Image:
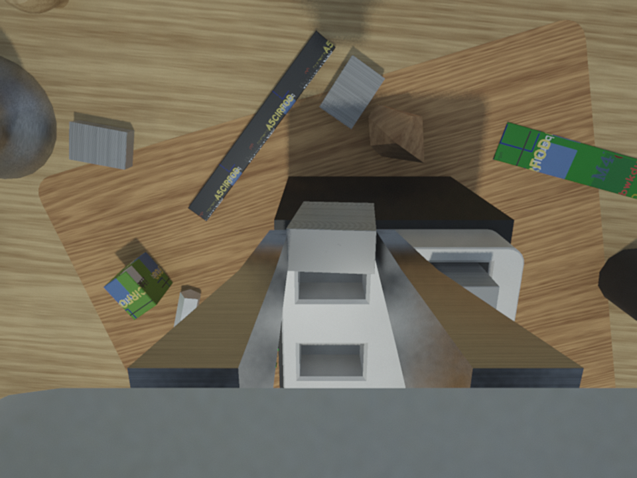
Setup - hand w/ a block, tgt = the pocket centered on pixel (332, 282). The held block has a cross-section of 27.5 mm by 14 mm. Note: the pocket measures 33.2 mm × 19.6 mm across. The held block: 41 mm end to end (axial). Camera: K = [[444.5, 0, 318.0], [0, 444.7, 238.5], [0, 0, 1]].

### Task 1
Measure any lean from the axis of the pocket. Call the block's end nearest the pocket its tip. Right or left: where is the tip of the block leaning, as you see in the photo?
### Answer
right

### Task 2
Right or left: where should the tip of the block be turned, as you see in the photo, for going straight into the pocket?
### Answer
left

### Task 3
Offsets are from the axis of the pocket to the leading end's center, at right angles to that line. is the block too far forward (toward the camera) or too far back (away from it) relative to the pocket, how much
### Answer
too far forward, 38.7 mm

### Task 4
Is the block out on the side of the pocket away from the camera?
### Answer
No

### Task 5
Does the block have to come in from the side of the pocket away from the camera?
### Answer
No

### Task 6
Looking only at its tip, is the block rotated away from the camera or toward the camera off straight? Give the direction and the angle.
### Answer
Away from the camera, 3.0°

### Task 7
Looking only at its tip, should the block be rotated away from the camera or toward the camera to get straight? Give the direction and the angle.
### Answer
Toward the camera, 3.0°

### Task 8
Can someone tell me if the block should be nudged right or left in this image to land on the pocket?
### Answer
It should be nudged left.

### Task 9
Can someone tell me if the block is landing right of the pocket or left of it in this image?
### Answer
It's landing right of it.

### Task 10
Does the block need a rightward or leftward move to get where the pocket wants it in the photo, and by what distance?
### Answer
Leftward, 5.2 mm
